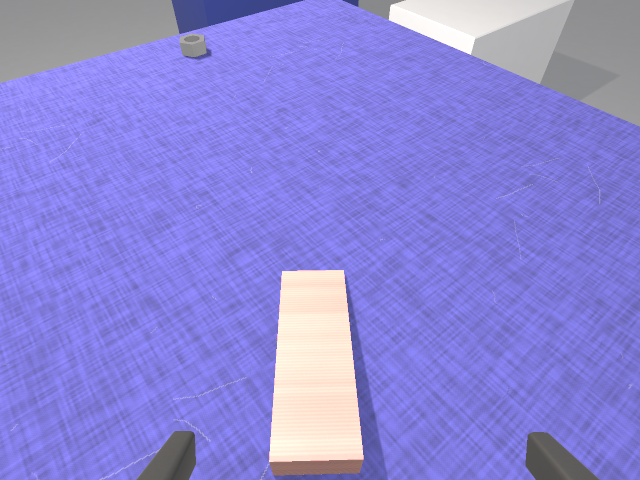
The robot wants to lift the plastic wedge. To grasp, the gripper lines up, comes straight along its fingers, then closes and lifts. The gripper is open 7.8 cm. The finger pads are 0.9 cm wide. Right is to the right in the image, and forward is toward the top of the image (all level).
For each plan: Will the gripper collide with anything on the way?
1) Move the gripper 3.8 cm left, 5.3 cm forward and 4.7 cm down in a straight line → No
